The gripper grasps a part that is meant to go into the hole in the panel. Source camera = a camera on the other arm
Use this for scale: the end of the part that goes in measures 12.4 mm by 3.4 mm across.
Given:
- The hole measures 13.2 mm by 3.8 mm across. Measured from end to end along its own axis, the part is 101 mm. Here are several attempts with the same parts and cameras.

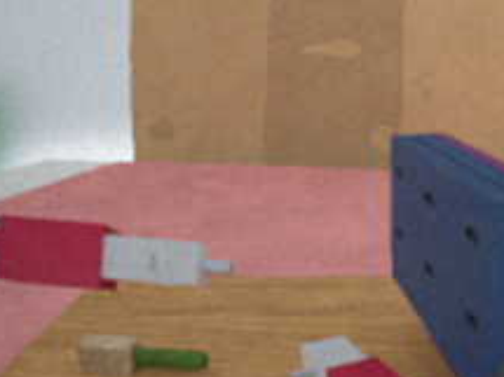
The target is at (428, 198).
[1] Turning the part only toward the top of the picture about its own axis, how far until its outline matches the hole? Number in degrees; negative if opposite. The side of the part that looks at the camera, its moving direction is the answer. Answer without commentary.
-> -23
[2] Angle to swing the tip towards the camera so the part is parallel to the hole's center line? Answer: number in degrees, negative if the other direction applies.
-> -3
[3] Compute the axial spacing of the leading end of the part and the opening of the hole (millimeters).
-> 65.6 mm

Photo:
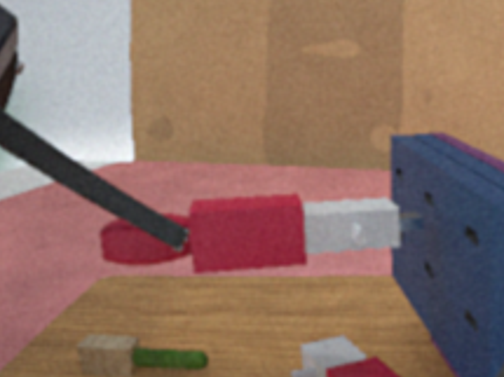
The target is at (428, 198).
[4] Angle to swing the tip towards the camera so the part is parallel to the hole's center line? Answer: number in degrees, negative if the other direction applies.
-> 1
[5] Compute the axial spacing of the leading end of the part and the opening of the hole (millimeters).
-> 4.6 mm

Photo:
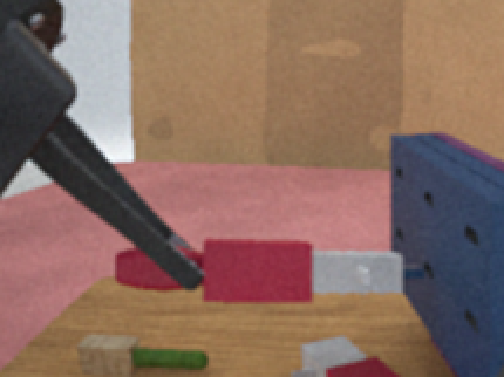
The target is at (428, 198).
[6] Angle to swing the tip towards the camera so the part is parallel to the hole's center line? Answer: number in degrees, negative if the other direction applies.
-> 3
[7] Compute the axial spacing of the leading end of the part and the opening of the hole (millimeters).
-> 2.9 mm

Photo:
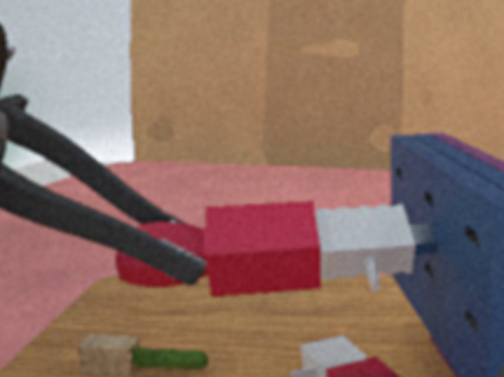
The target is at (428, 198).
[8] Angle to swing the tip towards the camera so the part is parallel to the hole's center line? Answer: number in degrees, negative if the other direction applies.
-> 0
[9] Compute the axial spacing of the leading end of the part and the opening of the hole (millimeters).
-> 0.4 mm

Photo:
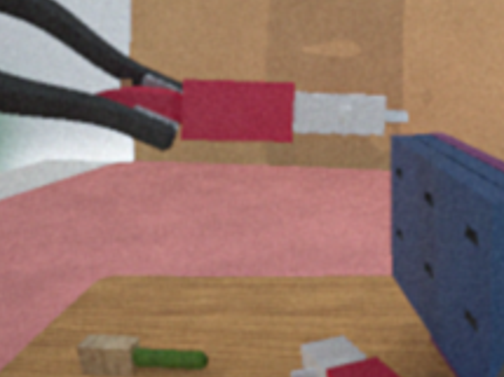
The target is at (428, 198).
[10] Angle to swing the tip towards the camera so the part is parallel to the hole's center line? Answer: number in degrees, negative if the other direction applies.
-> 4
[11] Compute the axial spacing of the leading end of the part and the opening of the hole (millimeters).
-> 6.7 mm

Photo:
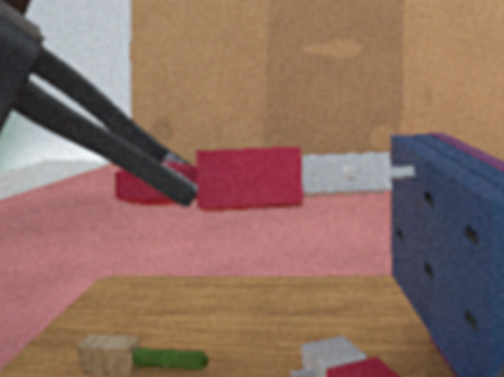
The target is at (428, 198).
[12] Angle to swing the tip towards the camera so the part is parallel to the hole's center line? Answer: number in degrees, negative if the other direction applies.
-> -2
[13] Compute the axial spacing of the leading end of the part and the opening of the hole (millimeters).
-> 2.8 mm

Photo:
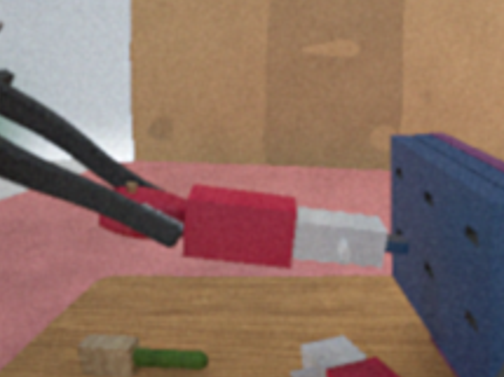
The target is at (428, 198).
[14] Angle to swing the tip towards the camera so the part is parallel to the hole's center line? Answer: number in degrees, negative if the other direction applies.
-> 2
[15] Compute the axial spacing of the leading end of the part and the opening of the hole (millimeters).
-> 7.9 mm

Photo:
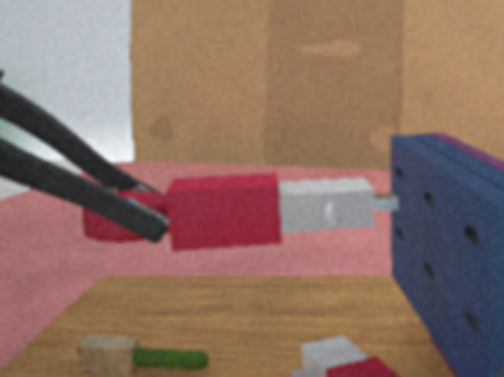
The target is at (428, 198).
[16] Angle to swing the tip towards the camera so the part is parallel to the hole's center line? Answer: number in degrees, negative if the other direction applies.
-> 0
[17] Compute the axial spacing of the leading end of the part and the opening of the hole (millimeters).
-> 11.3 mm
